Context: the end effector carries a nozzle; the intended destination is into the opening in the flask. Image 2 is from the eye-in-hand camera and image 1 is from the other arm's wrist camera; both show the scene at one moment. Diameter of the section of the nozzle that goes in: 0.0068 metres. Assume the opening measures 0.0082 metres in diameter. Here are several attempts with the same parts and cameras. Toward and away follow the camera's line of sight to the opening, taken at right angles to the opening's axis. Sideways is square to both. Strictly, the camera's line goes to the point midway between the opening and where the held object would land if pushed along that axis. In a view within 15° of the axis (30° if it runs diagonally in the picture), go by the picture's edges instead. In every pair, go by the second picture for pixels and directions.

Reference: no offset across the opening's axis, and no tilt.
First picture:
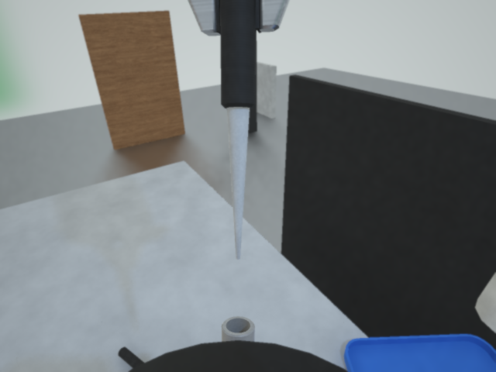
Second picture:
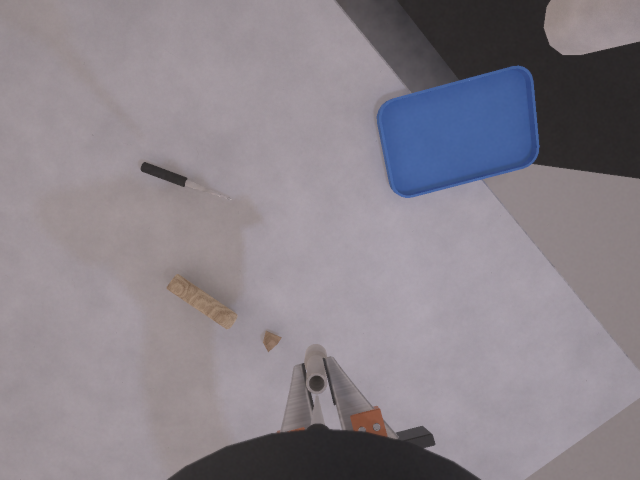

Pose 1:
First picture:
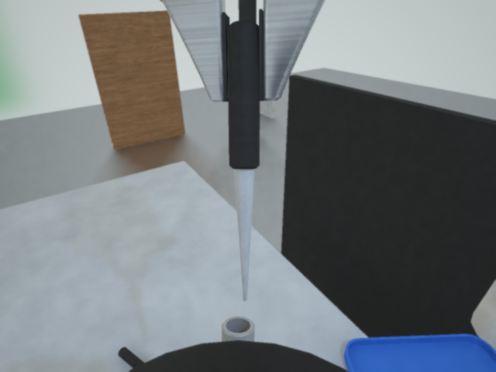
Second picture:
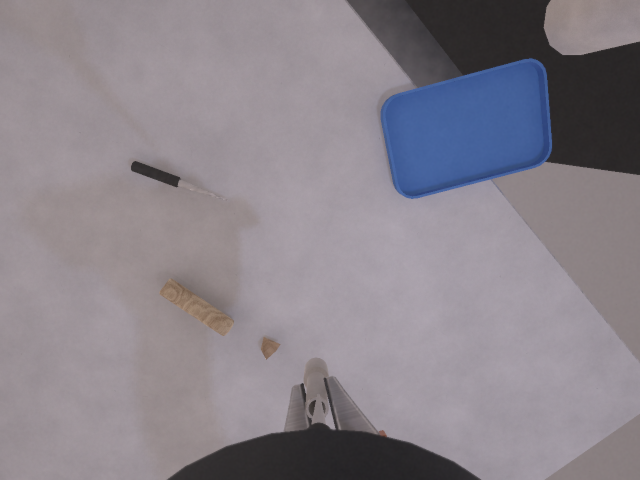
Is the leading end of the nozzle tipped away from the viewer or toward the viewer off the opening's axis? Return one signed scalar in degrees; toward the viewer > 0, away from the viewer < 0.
0.0
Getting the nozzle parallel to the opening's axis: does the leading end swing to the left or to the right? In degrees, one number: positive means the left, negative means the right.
0.5
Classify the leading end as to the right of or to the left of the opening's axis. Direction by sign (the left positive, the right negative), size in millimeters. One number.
-0.9
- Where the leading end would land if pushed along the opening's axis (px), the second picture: [318, 392]

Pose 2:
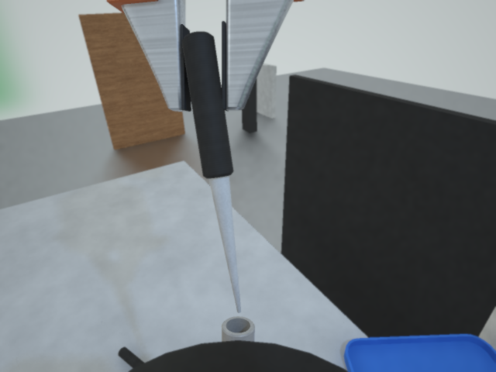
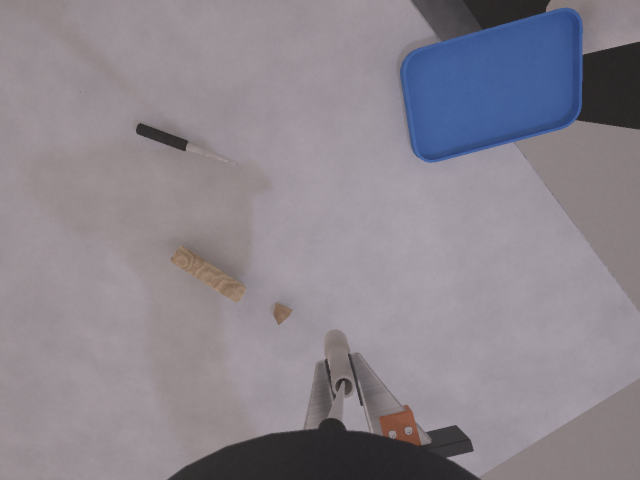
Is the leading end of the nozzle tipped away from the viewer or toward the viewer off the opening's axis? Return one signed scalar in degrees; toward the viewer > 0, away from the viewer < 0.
-2.7
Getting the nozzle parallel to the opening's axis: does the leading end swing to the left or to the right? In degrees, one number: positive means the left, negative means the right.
8.4
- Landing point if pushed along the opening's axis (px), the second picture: [343, 380]

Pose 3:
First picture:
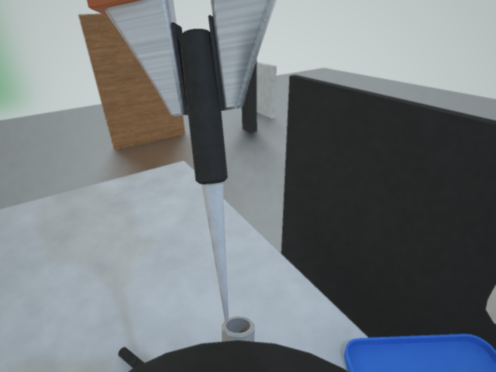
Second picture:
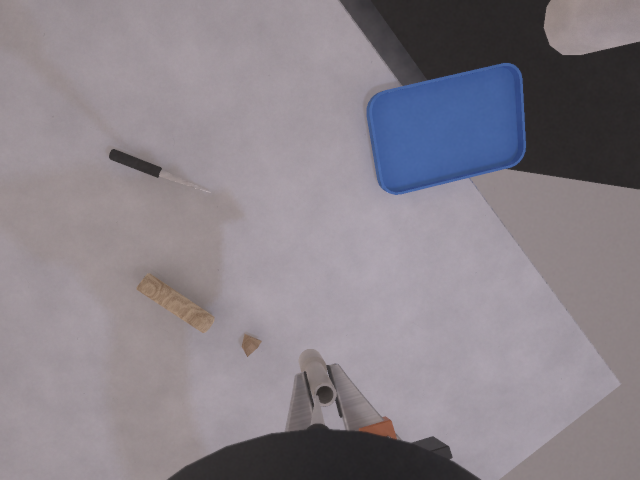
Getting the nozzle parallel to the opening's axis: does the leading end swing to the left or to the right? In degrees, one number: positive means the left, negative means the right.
5.1
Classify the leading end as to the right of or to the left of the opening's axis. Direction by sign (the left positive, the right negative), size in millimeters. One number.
3.7
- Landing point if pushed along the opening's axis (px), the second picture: [316, 396]
